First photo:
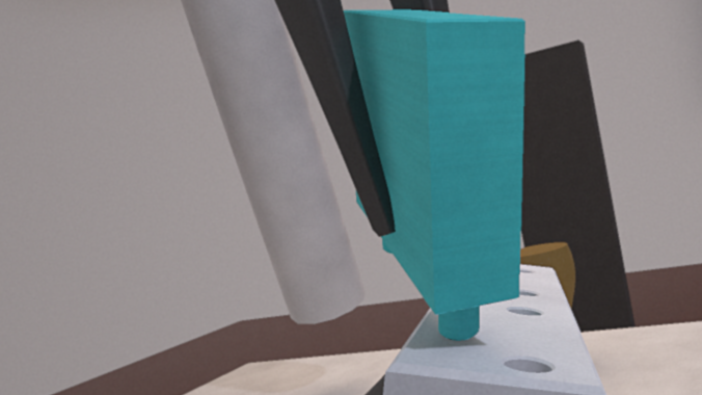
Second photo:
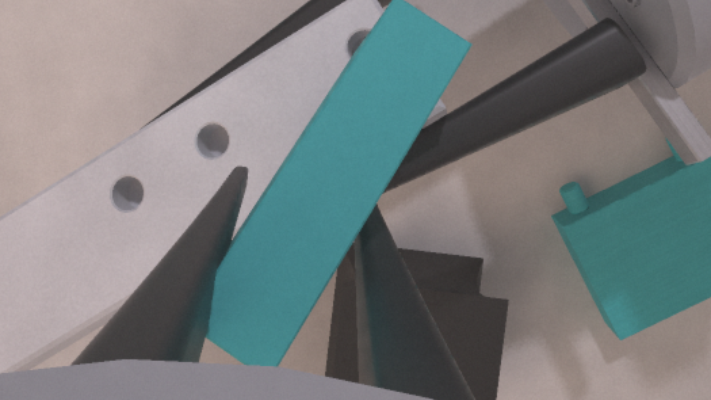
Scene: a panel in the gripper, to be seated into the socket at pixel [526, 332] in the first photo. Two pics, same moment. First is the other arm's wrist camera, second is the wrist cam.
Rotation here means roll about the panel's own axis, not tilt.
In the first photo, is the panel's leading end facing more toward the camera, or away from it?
Away

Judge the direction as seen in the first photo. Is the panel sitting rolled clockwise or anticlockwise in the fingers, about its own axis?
Clockwise

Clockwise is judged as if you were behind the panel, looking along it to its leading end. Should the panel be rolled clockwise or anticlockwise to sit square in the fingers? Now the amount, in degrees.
26 degrees anticlockwise

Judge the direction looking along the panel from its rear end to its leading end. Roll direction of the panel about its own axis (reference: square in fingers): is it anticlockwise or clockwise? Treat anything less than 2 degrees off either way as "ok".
Clockwise

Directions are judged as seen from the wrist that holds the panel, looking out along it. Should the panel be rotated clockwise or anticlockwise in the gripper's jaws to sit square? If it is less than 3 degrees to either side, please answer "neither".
Anticlockwise
